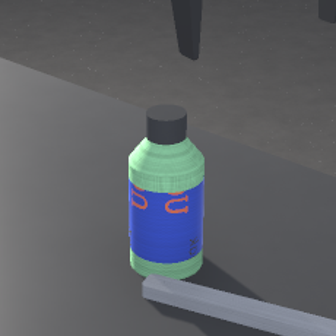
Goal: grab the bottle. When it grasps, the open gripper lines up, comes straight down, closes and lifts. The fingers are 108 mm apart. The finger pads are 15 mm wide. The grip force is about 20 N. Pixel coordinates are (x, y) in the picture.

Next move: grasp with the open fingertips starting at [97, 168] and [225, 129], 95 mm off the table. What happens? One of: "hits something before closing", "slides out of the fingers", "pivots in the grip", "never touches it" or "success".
success
